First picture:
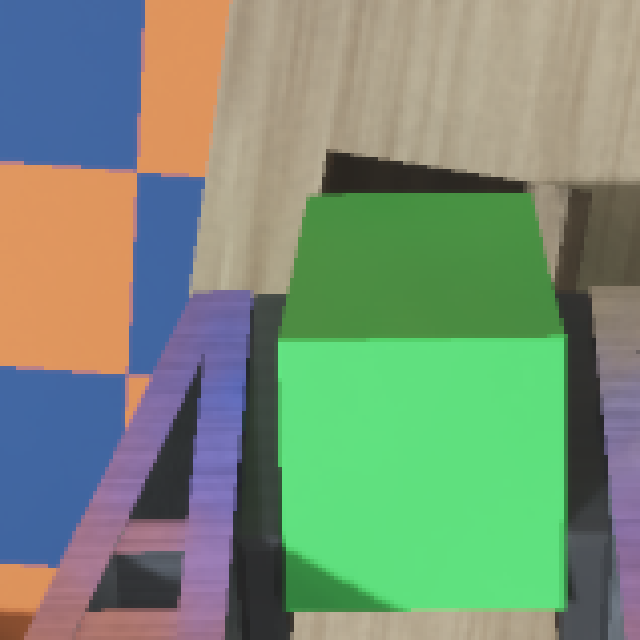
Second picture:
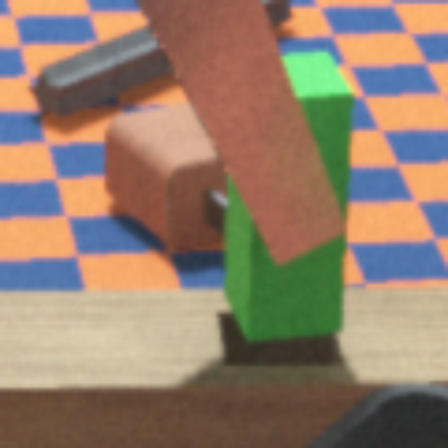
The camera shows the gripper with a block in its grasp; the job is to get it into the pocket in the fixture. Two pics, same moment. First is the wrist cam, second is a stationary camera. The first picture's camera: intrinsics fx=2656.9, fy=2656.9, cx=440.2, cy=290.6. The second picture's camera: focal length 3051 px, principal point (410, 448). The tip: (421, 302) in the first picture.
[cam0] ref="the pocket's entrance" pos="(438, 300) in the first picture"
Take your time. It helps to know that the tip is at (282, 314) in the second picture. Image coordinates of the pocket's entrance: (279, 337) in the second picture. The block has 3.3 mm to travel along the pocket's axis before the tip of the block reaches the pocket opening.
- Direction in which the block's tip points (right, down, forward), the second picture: [-0.06, 0.86, 0.51]
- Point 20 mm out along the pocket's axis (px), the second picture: (284, 213)
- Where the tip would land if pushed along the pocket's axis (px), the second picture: (282, 333)
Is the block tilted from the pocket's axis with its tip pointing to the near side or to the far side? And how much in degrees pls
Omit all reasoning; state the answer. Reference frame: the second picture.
1° to the far side
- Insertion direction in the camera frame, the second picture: [-0.05, 0.87, 0.49]
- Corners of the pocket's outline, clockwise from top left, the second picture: (216, 311), (332, 310), (344, 364), (225, 366)
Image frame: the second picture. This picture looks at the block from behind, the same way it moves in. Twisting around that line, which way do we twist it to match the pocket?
Clockwise.
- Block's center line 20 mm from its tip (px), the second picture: (287, 190)
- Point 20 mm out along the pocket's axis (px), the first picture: (434, 379)
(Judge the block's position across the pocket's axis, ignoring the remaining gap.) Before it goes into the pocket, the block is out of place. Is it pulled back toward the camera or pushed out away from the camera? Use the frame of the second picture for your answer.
Pushed out
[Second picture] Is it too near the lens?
No
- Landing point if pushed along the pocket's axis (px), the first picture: (422, 290)
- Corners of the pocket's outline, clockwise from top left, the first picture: (326, 149), (592, 192), (547, 447), (287, 406)
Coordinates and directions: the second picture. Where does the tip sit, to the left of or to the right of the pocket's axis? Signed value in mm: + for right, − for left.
+0.3
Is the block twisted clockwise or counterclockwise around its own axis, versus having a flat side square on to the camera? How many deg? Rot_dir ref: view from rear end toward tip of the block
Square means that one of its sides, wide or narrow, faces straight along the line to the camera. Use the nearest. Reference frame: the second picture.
16° counterclockwise
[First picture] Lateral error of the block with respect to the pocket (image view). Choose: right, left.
Left
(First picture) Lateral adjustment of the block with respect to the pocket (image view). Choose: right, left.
Right
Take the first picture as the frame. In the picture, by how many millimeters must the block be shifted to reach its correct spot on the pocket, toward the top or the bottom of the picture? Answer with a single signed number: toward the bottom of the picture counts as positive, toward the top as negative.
+0.7 mm
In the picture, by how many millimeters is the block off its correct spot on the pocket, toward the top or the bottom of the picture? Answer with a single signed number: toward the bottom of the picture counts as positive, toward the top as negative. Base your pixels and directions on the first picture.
-0.7 mm
